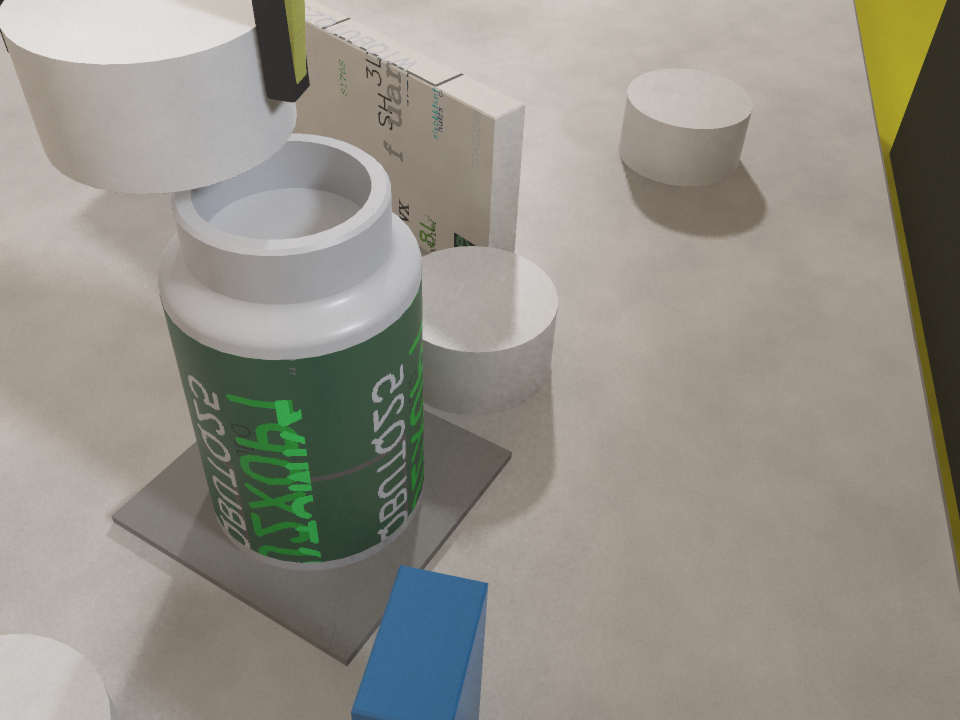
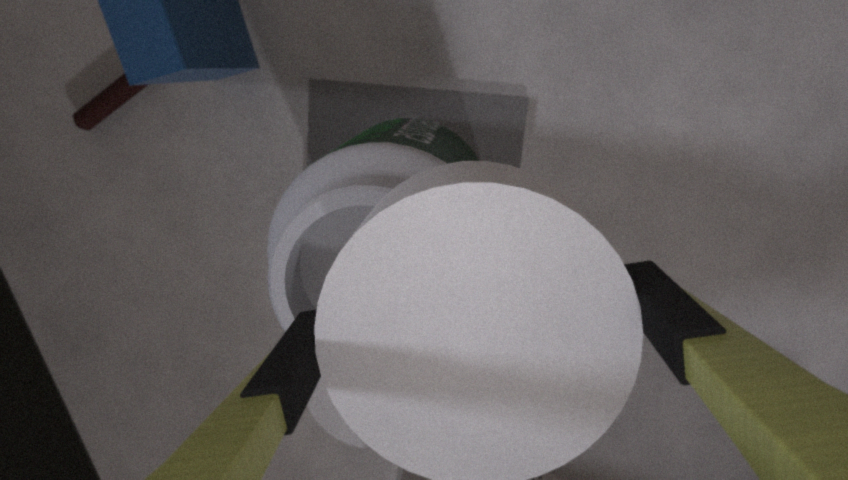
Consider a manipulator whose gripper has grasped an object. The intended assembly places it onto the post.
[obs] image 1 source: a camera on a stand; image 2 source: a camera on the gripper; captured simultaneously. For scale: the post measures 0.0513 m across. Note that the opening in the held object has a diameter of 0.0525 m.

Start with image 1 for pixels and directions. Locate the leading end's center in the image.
[172, 123]
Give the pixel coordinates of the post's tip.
[282, 186]
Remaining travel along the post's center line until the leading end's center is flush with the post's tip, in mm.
11.7 mm
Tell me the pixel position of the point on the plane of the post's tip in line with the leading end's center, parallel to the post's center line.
[181, 167]
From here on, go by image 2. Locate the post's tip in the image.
[368, 288]
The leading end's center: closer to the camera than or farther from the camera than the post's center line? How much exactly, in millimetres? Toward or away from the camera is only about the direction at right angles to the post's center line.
Closer, 10.3 mm
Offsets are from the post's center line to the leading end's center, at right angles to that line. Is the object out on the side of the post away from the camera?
No
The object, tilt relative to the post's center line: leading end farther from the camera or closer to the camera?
Farther
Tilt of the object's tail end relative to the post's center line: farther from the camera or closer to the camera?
Closer
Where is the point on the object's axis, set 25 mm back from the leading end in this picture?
[475, 333]
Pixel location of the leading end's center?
[473, 288]
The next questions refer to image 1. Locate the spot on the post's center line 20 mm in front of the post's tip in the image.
[272, 110]
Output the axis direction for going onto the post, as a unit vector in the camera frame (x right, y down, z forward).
[-0.03, 0.73, 0.69]
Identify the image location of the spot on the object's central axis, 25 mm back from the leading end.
[148, 20]
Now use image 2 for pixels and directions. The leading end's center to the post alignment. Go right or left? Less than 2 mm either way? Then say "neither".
Left
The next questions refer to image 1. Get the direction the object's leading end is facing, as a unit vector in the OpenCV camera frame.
[-0.01, 0.71, 0.70]
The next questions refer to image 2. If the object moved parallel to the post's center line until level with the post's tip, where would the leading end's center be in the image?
[473, 271]
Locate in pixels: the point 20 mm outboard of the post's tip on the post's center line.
[353, 321]
